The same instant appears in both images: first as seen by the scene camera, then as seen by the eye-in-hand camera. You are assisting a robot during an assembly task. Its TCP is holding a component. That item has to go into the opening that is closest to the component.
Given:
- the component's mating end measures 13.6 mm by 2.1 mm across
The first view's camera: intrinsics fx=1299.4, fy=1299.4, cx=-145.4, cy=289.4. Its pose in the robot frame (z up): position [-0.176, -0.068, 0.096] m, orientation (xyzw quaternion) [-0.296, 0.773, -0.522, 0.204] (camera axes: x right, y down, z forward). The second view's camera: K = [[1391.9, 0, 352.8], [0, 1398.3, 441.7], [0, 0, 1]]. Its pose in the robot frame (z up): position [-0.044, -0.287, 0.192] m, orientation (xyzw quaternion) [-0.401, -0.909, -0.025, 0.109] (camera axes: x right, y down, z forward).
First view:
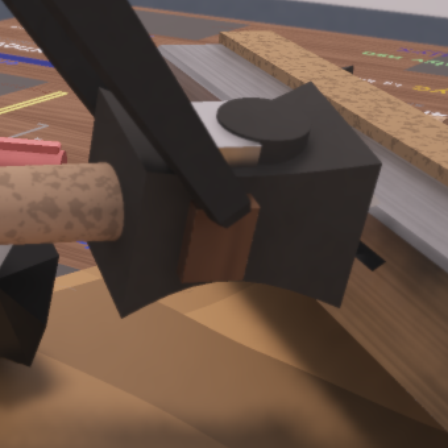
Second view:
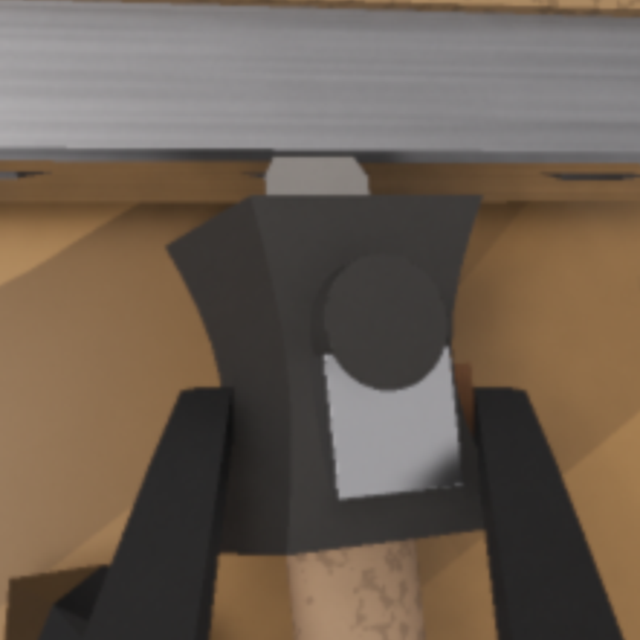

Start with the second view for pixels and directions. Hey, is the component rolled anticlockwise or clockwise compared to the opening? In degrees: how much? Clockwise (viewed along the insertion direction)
13.7° clockwise
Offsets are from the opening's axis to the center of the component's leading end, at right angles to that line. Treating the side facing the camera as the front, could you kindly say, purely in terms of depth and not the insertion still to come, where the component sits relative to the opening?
In front of it
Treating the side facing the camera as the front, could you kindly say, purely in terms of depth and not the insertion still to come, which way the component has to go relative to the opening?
Toward the back
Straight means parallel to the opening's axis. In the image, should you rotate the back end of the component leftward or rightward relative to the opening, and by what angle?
Leftward, 3.2°
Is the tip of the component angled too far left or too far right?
Too far left
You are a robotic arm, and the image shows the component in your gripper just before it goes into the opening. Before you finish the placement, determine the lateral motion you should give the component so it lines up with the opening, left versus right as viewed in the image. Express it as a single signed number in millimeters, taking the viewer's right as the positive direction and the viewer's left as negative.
-1.1 mm
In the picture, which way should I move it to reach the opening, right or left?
left
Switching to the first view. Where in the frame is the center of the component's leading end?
(367, 191)
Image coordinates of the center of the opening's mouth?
(363, 253)
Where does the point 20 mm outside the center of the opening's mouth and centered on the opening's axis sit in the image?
(252, 255)
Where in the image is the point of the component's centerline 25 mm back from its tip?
(229, 196)
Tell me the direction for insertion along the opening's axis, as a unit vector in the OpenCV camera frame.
[1.00, -0.02, 0.04]
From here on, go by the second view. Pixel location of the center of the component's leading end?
(311, 158)
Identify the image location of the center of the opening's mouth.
(303, 175)
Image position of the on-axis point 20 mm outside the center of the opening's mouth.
(310, 330)
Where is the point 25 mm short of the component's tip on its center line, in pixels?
(332, 363)
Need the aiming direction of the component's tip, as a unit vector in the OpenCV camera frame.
[-0.10, -0.99, 0.02]
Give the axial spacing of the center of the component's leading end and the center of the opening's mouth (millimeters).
0.5
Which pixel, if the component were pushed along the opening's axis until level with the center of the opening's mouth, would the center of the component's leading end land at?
(311, 154)
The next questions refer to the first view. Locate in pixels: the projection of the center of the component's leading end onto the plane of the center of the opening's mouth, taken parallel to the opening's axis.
(369, 191)
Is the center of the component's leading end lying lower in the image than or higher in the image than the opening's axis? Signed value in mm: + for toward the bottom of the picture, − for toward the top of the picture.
-11.0
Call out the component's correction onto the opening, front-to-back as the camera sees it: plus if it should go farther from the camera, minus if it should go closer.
+2.6 mm
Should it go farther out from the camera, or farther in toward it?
Farther out from the camera, 2.6 mm.
